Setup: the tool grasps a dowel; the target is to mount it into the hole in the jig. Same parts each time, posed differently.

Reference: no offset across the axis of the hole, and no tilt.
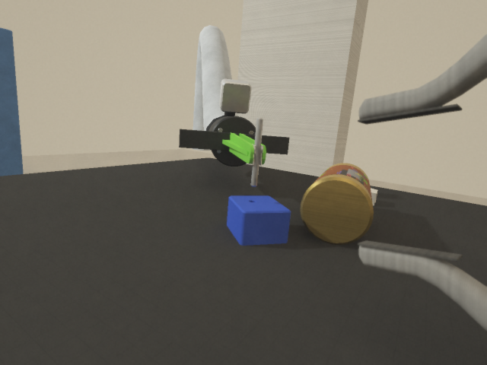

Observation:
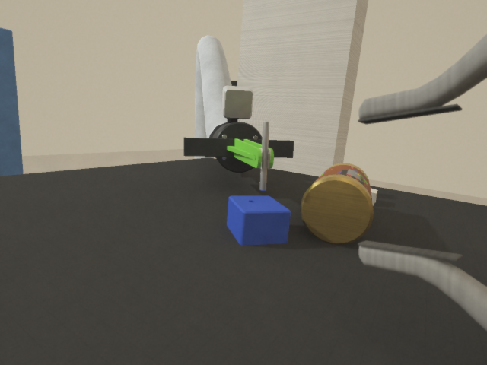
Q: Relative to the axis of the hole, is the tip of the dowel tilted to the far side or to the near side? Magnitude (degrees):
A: 1° to the near side
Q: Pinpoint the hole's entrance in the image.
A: (252, 201)

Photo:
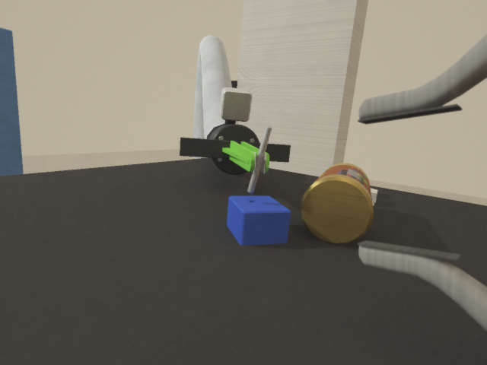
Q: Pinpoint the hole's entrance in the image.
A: (252, 201)

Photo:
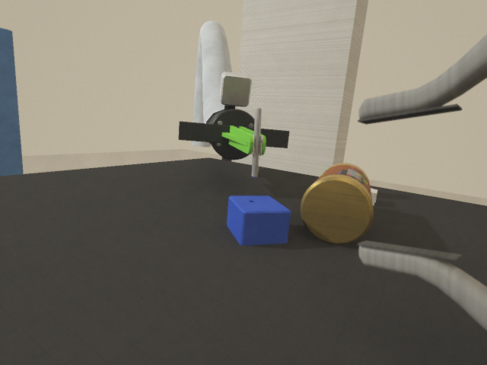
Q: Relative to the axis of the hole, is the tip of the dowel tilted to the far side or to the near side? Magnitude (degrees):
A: 1° to the near side
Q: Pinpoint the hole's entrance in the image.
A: (252, 201)

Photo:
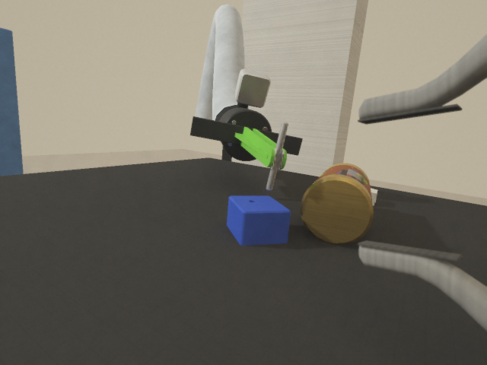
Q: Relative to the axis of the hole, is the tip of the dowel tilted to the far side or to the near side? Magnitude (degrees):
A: 3° to the far side
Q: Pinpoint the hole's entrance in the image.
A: (252, 201)

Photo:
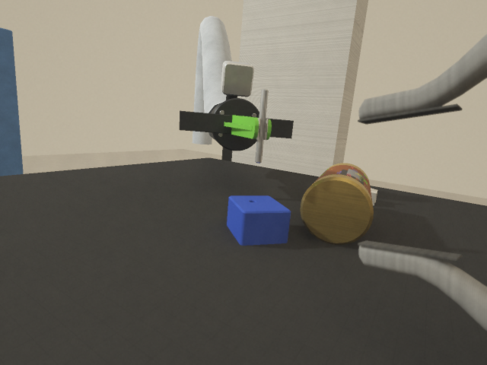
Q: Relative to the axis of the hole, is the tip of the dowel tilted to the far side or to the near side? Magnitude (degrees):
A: 0°
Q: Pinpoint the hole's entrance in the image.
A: (252, 201)

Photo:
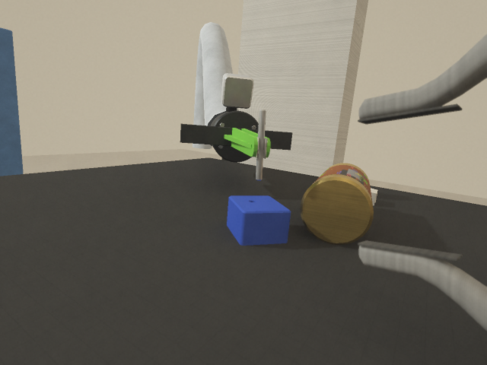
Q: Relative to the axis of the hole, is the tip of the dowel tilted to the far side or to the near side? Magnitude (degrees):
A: 0°
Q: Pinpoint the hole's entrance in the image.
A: (252, 201)

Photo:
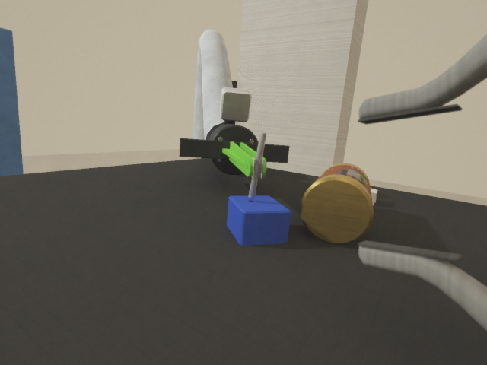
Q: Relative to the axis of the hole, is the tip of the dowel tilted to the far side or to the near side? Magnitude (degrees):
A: 1° to the far side
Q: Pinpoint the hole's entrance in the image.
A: (252, 201)
